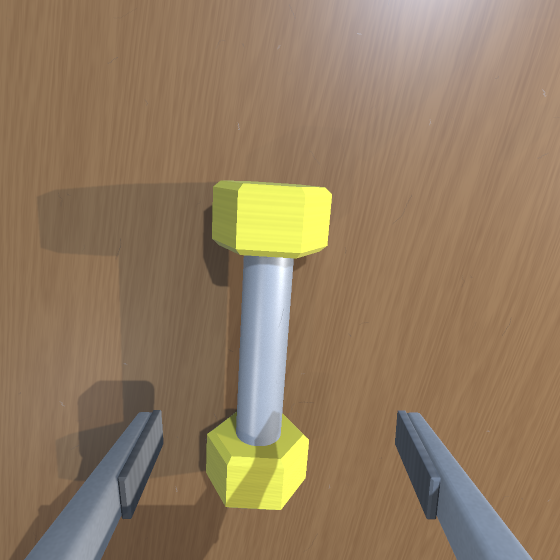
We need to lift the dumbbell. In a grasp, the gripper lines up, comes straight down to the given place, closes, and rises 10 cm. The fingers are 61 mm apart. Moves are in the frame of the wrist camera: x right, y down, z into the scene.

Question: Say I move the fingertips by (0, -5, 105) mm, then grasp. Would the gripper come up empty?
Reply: No

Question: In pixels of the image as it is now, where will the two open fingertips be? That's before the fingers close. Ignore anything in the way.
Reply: (220, 344) and (339, 344)
